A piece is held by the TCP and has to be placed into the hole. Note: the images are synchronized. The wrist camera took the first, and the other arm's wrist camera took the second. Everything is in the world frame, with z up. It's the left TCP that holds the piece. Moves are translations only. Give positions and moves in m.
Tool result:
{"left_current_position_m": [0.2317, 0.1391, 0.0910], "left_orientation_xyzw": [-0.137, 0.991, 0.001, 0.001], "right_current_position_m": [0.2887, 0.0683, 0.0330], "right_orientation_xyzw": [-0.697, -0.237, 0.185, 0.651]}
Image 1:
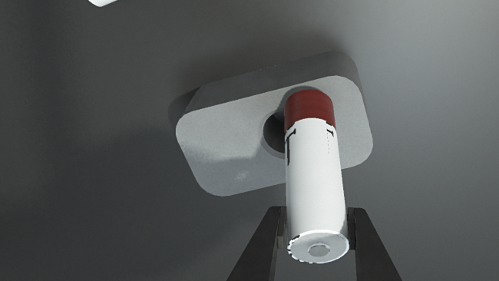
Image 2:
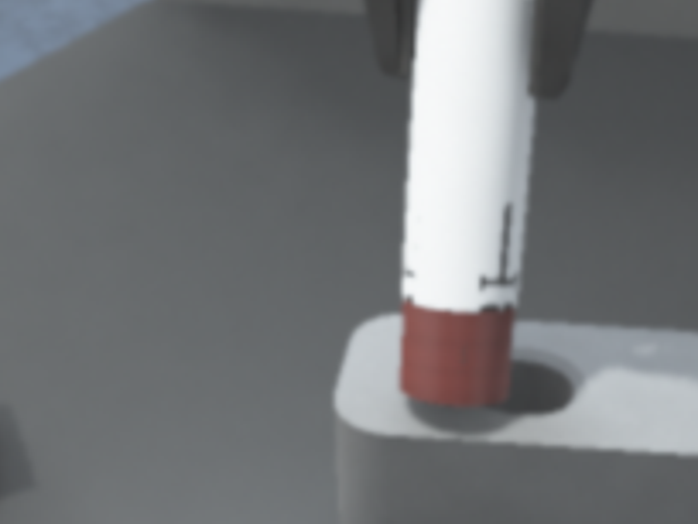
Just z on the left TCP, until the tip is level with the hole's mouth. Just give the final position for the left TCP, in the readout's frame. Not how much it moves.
[0.2317, 0.1391, 0.0876]
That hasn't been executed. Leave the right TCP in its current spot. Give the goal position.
[0.2887, 0.0683, 0.0330]
